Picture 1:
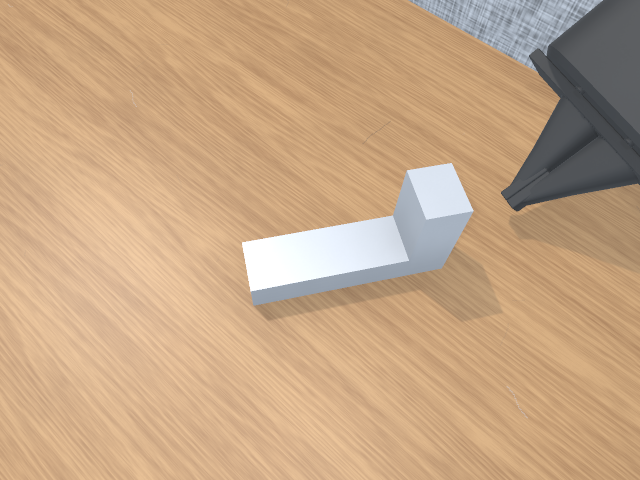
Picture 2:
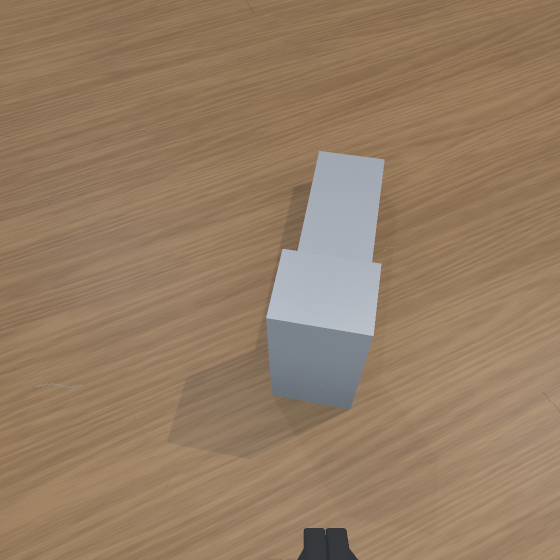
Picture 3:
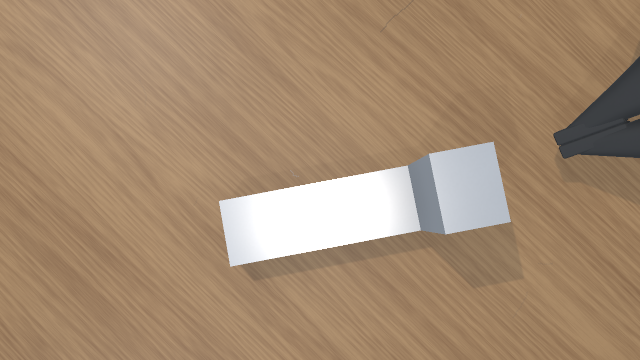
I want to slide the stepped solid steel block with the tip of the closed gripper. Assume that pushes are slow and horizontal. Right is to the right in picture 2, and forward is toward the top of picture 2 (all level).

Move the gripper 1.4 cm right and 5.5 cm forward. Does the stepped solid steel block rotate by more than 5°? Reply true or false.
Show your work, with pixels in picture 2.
The push goes from [324, 543] to [359, 352].
In picture 2, it goes mostly up.
The center of mass is at [330, 282].
The push's line passes right of the center of mass.
Pushing up, right of the center of mass, turns it counterclockwise.
Answer: true
